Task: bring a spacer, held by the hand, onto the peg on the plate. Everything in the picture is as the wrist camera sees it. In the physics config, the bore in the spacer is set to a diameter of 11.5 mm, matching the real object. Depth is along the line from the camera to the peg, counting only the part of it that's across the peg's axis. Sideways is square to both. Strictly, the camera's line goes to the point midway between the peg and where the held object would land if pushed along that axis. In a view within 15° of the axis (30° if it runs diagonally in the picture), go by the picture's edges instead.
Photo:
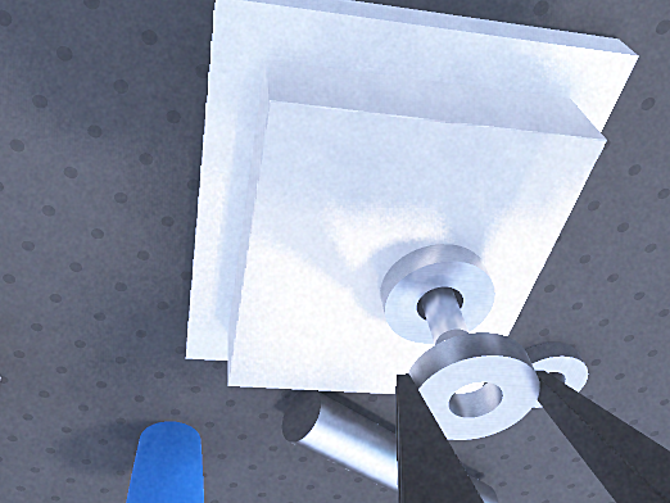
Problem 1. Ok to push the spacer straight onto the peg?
Yes. It's lined up and straight, so guide it straight on.
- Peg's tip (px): x=453, y=342
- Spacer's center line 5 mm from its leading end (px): x=473, y=393
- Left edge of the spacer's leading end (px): x=407, y=394
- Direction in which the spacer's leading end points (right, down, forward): [-0.07, -0.64, 0.76]

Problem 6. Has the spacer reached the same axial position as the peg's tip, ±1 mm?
No
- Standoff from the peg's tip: 10.1 mm
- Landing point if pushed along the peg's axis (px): x=454, y=342
